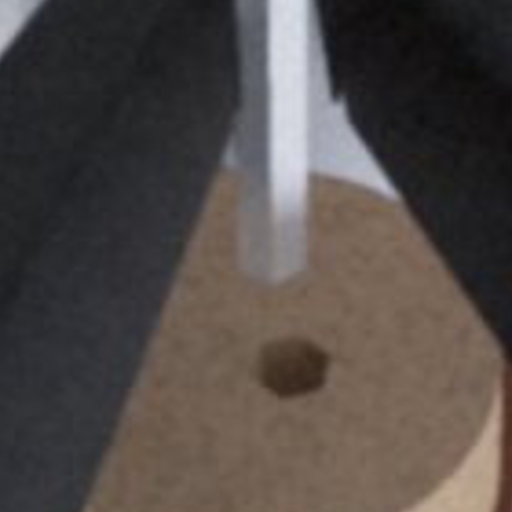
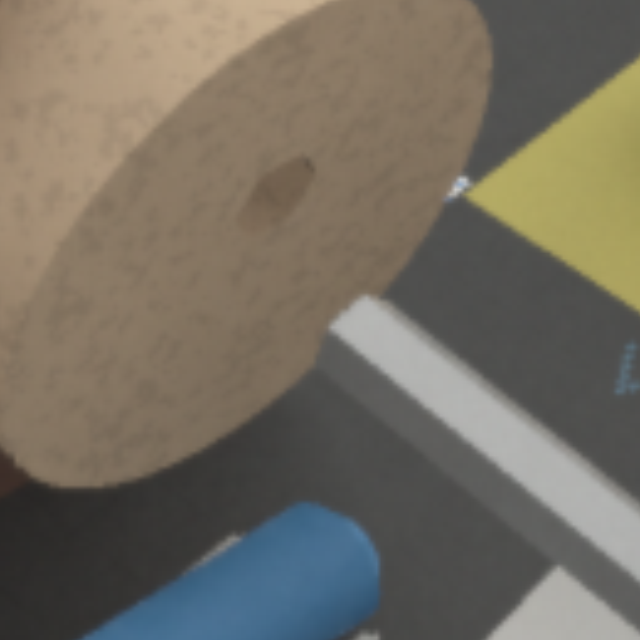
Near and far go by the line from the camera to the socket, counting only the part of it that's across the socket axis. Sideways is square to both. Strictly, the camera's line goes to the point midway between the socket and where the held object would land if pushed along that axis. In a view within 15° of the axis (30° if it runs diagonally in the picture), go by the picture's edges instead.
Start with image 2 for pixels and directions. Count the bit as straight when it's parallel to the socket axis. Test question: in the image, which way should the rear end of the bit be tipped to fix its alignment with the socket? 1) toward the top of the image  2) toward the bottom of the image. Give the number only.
2
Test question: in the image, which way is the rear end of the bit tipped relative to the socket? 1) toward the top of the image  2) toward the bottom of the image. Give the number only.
1
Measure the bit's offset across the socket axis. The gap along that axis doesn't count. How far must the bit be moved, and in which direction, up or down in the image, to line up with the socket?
3.7 mm up
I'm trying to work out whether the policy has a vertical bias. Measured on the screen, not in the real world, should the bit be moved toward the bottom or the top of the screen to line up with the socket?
Top
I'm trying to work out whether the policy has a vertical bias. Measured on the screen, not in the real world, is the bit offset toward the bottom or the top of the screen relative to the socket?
Bottom
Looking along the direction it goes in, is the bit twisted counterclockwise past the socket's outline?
Yes.
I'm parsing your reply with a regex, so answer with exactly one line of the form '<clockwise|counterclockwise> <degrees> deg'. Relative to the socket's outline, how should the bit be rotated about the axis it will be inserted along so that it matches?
clockwise 18.3 deg
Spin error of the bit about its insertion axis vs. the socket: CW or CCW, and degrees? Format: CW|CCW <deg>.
CCW 18.3
